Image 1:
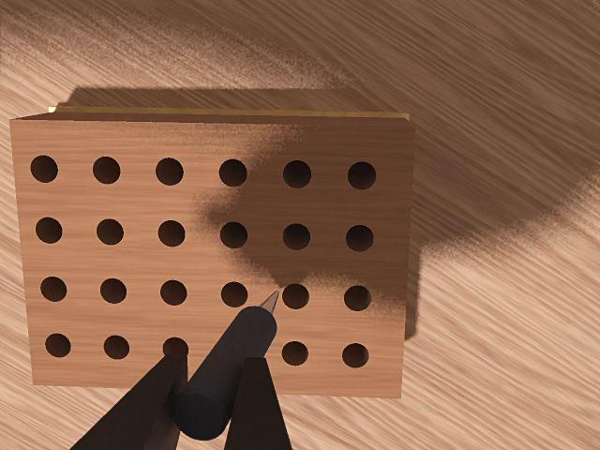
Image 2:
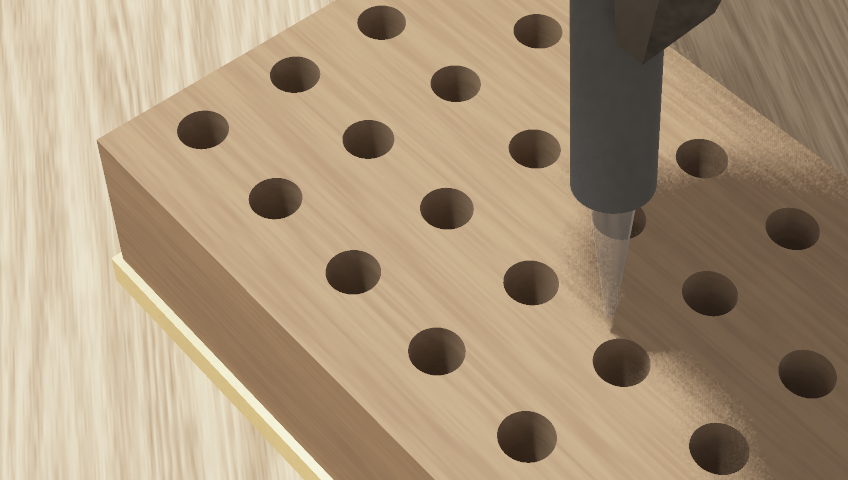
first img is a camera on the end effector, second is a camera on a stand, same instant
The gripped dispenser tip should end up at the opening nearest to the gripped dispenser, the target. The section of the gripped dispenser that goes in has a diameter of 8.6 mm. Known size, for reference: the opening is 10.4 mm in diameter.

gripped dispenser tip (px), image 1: (277, 292)
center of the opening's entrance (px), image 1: (295, 296)
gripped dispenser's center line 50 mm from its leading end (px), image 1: (242, 347)
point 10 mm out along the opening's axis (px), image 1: (294, 305)
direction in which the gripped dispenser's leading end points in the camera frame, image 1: [0.18, -0.23, 0.96]
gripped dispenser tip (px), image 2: (609, 314)
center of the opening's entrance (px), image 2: (621, 362)
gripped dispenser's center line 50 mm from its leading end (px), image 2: (615, 107)
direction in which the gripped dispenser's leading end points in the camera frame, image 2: [0.07, 0.68, 0.73]
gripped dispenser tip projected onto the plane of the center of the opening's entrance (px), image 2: (607, 329)
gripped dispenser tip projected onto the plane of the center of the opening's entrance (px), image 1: (278, 288)

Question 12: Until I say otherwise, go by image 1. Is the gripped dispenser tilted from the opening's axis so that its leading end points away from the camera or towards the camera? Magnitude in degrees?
towards, 1 deg

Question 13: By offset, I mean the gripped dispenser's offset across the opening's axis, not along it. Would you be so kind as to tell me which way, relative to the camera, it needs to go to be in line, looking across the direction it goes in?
Away from the camera

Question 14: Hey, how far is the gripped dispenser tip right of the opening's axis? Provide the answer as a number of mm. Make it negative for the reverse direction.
-7.2

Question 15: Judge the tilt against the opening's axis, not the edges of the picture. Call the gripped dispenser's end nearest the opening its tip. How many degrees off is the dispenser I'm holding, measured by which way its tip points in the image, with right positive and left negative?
7°
